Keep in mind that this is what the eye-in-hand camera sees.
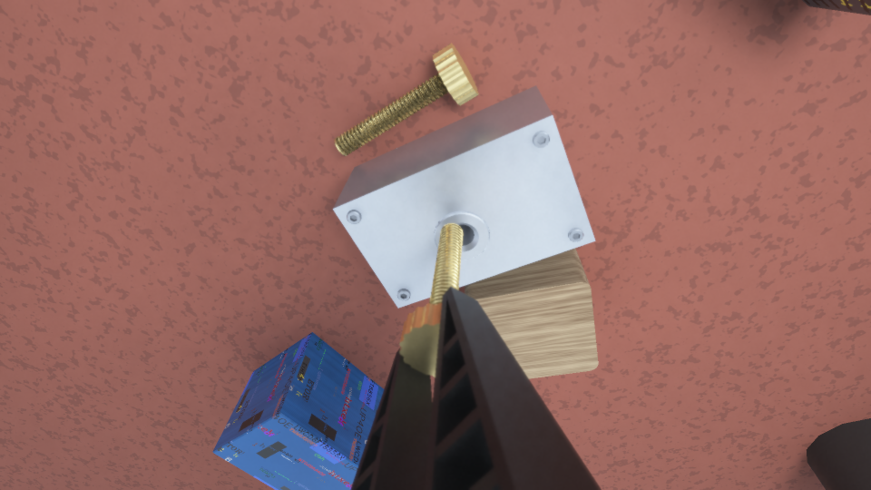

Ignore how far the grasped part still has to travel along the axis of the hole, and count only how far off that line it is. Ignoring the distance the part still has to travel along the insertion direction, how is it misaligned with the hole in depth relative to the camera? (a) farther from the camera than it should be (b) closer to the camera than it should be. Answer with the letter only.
b
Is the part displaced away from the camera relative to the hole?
No
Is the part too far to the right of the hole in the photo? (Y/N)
N
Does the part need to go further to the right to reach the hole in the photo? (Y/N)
Y
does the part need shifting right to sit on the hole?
yes
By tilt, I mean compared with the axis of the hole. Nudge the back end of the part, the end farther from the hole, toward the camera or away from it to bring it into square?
Toward the camera
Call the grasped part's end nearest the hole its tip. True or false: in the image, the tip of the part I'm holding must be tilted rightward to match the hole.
False
